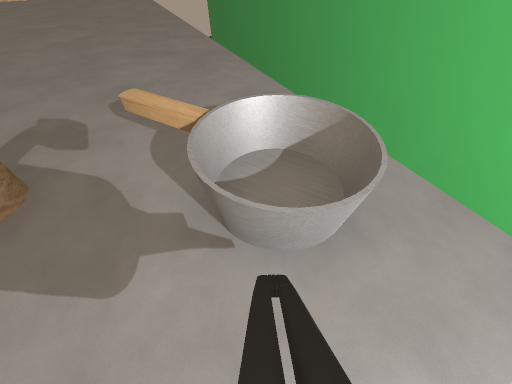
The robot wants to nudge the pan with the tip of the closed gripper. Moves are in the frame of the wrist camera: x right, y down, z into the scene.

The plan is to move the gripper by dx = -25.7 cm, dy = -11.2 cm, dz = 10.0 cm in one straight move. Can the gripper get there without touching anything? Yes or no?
Yes
